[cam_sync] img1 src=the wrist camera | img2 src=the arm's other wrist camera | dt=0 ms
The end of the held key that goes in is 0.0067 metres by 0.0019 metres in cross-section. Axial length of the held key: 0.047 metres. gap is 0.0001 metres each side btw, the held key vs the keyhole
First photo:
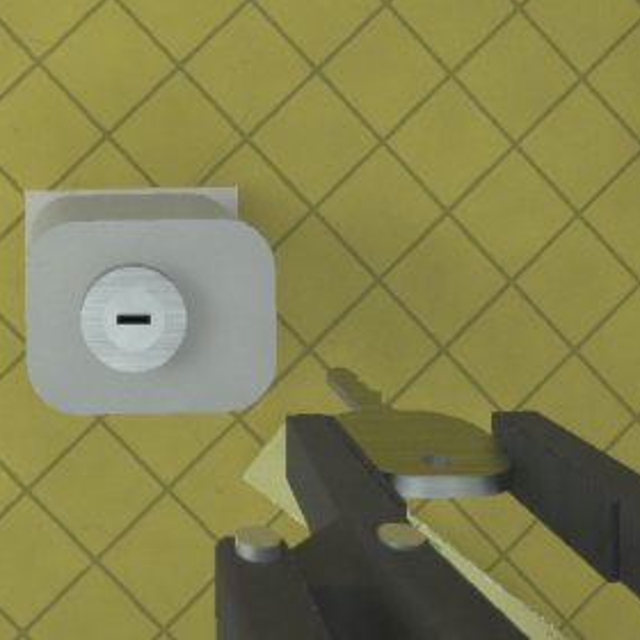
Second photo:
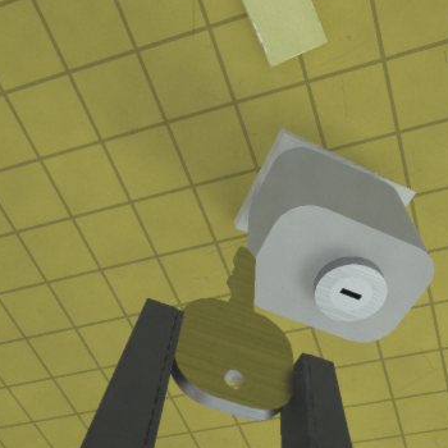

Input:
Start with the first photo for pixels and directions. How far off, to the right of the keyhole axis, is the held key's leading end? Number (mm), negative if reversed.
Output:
38.3

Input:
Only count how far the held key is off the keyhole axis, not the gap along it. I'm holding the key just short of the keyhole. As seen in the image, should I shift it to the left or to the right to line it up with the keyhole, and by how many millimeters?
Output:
To the left, 38.3 mm

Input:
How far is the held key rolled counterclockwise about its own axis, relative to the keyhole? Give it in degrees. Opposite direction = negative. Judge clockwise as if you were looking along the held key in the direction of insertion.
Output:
-0.2

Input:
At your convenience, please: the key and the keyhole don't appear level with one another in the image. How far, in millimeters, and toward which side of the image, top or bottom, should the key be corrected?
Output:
Toward the top, 7.2 mm
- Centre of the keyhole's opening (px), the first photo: (133, 319)
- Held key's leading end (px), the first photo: (338, 372)
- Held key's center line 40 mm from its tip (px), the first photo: (429, 464)
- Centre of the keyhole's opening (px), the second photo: (350, 294)
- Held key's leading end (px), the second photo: (242, 249)
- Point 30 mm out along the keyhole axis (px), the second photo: (369, 373)
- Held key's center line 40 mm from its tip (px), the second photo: (232, 374)
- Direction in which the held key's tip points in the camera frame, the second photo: [-0.01, -0.48, 0.88]
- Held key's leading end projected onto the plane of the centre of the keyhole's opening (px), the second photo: (244, 227)
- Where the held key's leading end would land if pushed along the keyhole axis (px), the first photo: (320, 354)

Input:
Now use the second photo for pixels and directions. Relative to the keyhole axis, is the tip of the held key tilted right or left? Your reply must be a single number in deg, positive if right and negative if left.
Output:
0.0
